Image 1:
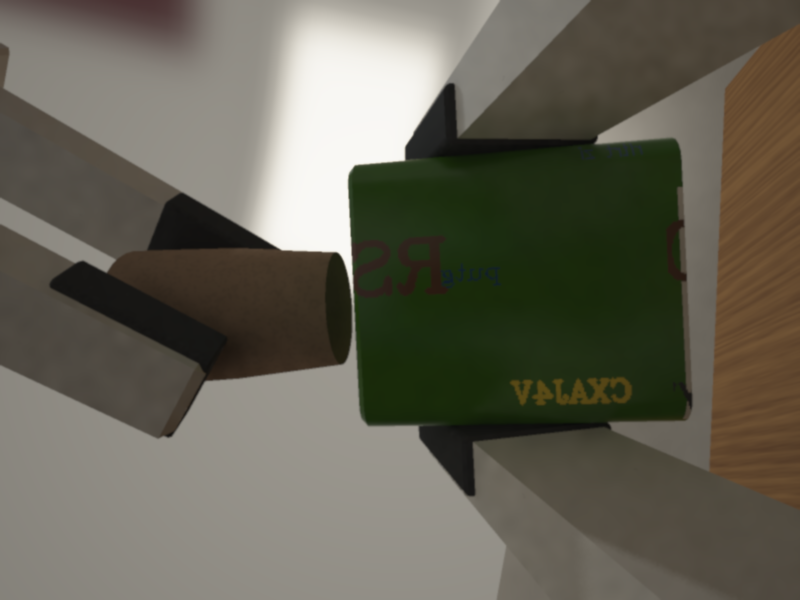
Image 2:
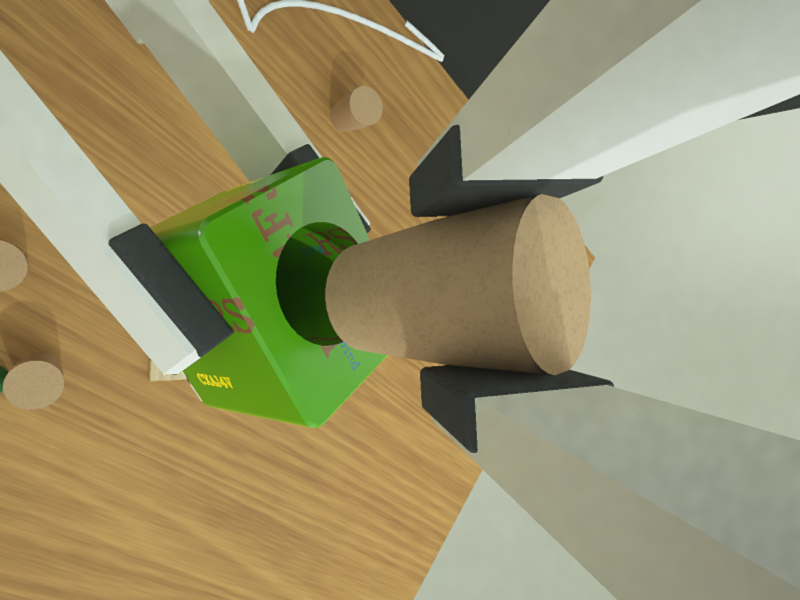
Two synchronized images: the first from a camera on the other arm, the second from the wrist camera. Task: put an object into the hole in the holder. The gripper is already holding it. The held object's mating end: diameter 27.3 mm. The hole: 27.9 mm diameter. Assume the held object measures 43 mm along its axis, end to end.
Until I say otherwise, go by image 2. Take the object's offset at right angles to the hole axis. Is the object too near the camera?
No

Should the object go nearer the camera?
Yes

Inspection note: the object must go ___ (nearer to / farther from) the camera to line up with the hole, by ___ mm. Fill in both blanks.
Nearer to, 3 mm

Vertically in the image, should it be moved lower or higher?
Higher

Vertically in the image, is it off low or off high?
Low
